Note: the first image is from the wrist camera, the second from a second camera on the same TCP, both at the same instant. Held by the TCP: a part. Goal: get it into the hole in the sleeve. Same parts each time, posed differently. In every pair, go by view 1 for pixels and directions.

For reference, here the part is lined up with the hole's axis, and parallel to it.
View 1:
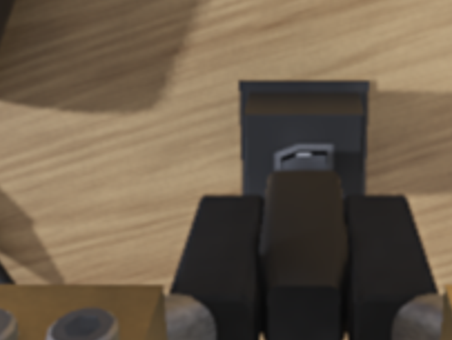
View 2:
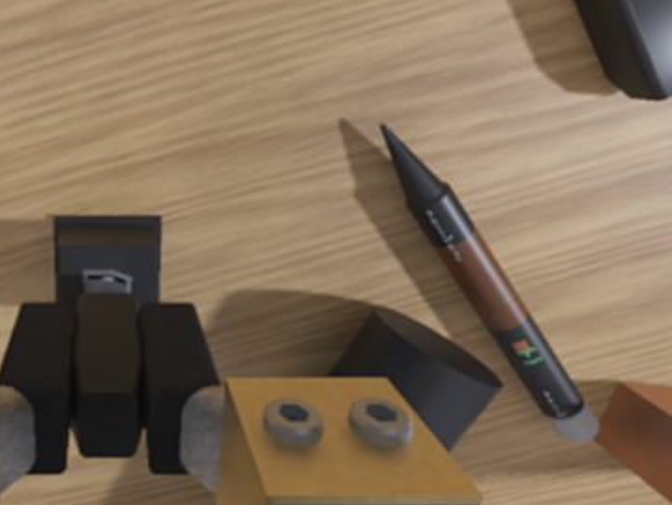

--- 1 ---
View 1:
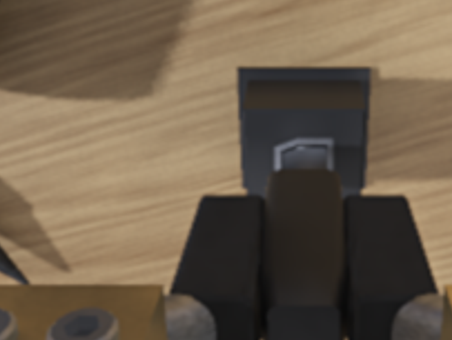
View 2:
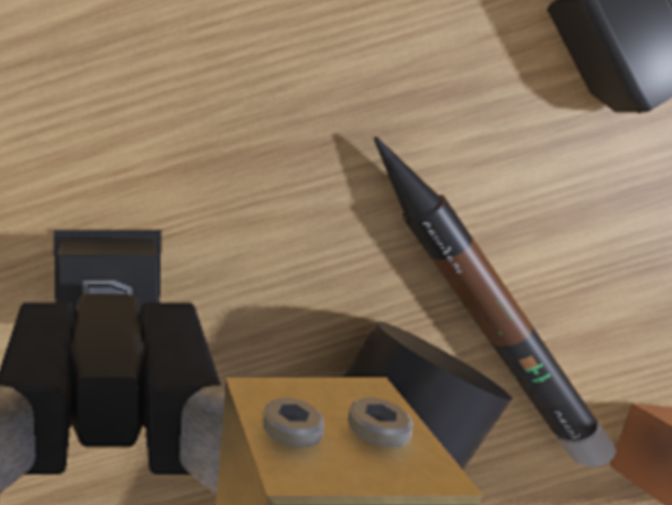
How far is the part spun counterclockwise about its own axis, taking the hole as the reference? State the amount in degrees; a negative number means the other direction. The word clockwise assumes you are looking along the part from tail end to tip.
0

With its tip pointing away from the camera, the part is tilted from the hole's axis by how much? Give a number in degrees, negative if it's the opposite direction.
0

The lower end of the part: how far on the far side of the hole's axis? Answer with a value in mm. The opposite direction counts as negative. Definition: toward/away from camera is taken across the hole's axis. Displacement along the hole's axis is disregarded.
0.0

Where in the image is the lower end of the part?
(304, 167)

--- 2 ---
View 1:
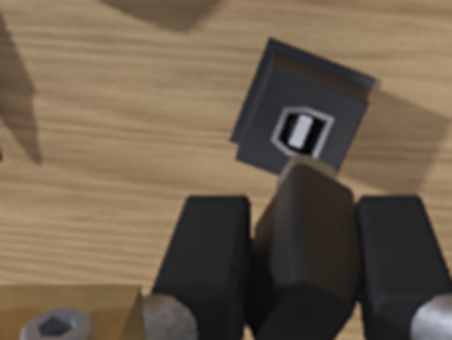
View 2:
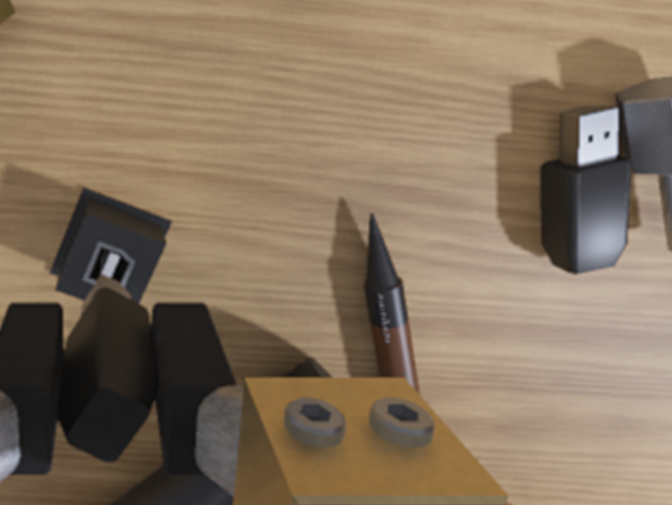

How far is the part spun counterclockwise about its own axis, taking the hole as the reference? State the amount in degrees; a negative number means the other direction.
-9

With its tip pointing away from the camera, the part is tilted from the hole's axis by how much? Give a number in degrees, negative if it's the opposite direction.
0

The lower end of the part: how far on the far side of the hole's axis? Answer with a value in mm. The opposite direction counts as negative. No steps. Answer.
1.1

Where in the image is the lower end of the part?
(303, 177)
